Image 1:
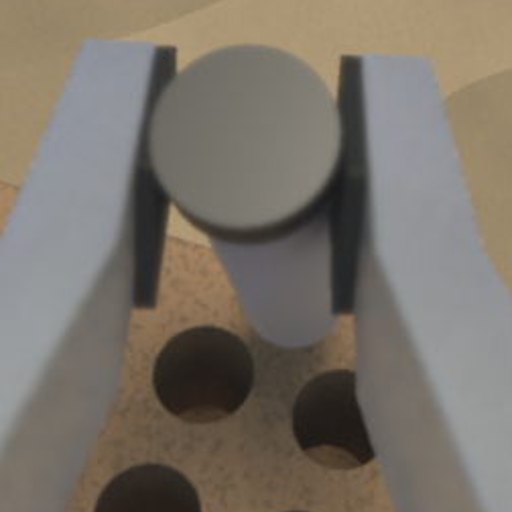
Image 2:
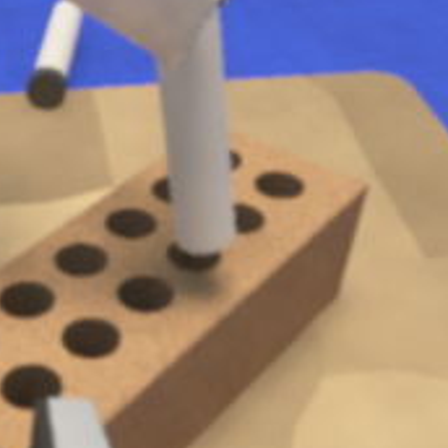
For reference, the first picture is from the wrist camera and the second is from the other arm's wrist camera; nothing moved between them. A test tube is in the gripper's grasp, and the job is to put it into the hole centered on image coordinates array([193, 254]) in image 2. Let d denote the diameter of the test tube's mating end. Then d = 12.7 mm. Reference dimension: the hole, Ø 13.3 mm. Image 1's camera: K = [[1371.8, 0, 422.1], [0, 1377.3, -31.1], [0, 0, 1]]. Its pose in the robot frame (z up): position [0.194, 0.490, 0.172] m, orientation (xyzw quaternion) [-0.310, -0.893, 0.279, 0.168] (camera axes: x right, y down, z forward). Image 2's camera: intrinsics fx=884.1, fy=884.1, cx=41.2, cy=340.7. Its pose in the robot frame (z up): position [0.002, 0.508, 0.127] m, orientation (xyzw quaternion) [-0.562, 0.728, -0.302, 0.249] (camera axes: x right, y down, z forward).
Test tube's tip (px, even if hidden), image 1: [295, 297]
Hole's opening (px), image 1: [203, 373]
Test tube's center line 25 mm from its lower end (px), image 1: [282, 254]
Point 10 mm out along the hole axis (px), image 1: [203, 343]
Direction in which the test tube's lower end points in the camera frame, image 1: [-0.03, 0.41, 0.91]
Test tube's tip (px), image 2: [206, 241]
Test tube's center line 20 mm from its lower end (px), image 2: [197, 155]
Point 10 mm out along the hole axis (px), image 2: [198, 220]
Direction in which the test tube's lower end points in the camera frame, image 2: [0.18, 0.83, 0.53]
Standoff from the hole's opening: 13 mm
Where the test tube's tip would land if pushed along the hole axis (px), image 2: [200, 287]
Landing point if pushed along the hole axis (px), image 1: [289, 338]
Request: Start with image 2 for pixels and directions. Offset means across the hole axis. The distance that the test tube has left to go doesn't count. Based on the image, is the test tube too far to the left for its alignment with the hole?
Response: No
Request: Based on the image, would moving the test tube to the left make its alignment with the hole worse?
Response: No
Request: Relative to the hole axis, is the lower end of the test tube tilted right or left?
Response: Right
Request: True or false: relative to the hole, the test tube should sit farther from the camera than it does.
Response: True
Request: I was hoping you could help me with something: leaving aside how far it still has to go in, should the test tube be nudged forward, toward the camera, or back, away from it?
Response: back
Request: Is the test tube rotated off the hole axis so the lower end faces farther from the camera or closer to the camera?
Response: Closer
